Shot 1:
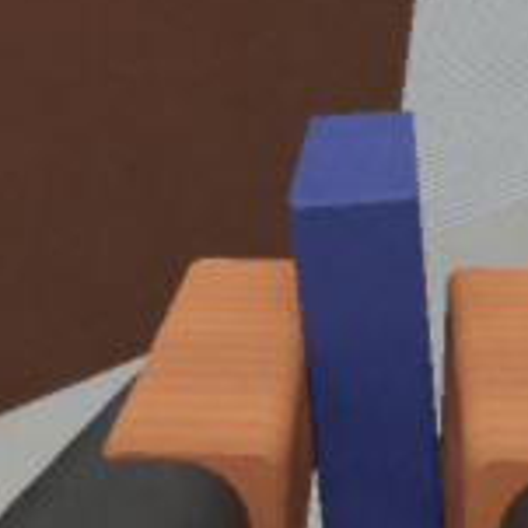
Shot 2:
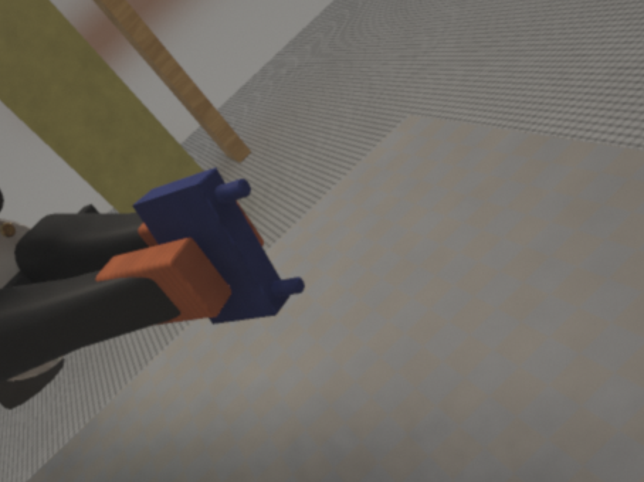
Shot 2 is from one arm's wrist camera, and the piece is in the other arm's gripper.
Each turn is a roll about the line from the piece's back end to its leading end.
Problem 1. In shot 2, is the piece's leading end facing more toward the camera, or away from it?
toward

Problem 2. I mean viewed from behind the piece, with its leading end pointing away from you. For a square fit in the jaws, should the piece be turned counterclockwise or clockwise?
clockwise

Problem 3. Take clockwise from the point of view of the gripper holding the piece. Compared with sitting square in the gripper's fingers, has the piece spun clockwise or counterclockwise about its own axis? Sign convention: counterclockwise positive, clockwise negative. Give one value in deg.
6
